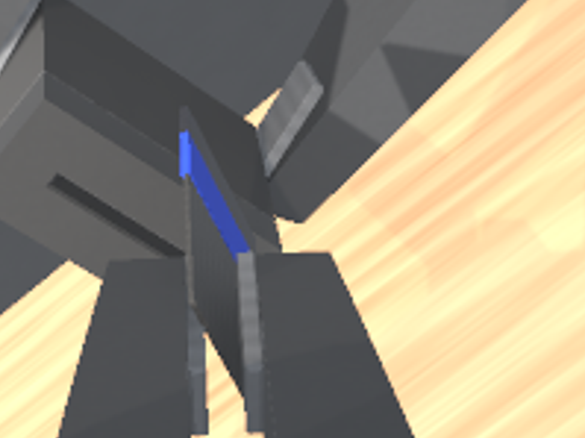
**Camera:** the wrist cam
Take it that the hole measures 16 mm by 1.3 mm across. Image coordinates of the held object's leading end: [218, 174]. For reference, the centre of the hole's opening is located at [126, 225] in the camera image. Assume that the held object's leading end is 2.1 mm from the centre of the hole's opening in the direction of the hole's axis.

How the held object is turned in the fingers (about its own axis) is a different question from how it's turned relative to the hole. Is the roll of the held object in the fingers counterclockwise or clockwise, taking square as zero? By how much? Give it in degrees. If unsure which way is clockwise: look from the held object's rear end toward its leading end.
counterclockwise, 21 degrees

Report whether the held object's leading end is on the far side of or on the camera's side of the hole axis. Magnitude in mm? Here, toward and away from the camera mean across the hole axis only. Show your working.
Leading end at [218, 174], hole at [126, 225]
Gap along the axis ≈ 2.1 mm
Pushed straight in, it lands at [216, 162]
Its miss has a component of 50.8 px towards the camera
Scale that way ≈ 9.53 px/mm
Offset = 50.8 / 9.53 = 5.3 mm
Final answer: camera's side, 5.3 mm

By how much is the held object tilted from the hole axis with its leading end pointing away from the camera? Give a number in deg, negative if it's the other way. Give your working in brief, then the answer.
If it were straight, the held object would be seen about 31° from end-on
It's seen about 35° from end-on
Its rear end leans 35 - 31 = 4° away from the camera, so its leading end points towards the camera
Final answer: -4

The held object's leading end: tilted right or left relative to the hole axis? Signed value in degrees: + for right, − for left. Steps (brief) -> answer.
Leading end at [218, 174]
20 mm back along its center line: [227, 319]
If it were straight, that would be at [240, 305]
The difference has a component of 14.3 px left
At about 12.67 px/mm, that's 14.3 / 12.67 = 1.1 mm
Its rear end leans asin(1.1 / 20) = 3° that way, so its leading end points right
Final answer: 3

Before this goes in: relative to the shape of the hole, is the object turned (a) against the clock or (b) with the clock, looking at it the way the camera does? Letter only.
b

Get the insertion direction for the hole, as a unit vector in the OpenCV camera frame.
[-0.06, -0.61, 0.79]

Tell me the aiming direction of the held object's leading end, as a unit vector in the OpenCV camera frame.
[-0.01, -0.66, 0.75]

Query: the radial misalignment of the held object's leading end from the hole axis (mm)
10.2 mm
